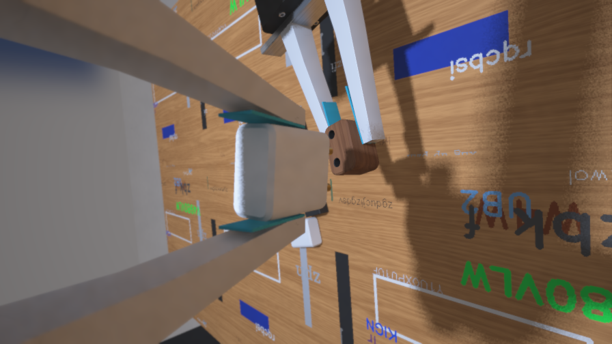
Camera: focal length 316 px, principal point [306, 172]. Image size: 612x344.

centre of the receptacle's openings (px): [334, 148]
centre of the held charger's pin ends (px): [328, 169]

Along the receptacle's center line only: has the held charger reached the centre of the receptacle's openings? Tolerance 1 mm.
no
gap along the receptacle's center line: 29 mm
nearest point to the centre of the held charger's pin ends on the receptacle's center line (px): [298, 146]
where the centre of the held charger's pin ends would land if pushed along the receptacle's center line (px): [365, 169]
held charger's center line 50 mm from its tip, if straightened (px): [241, 169]

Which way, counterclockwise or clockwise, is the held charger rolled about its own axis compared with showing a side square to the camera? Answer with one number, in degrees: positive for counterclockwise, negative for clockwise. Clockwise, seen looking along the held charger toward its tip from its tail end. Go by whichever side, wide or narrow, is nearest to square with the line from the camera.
-6

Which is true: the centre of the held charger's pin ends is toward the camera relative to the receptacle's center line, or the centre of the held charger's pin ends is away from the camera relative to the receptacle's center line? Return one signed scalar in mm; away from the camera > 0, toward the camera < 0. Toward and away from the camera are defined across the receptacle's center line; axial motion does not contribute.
-27

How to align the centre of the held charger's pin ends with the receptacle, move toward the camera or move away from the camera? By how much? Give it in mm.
away, 27 mm

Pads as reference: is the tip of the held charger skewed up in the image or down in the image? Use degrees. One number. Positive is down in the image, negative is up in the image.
-1

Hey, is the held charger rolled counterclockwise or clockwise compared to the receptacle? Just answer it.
clockwise

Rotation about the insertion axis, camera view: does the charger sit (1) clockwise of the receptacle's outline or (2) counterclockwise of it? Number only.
1

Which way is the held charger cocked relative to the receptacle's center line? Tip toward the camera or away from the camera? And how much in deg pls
away, 18 degrees
